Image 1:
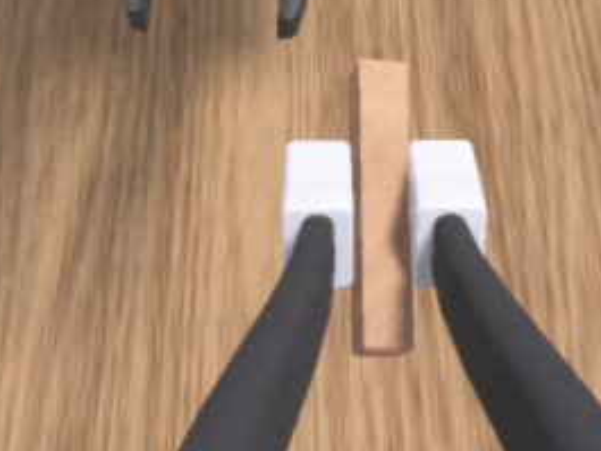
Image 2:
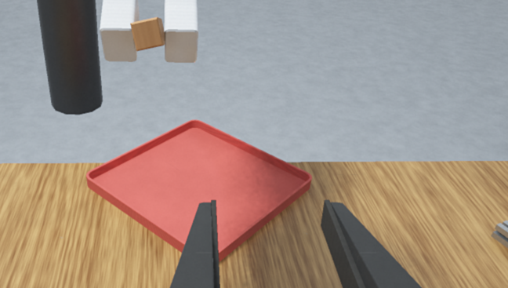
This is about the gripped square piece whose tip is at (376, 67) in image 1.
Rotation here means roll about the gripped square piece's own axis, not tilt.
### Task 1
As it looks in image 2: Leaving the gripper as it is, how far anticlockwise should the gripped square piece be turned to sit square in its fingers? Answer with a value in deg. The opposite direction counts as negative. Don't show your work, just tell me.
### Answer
-13
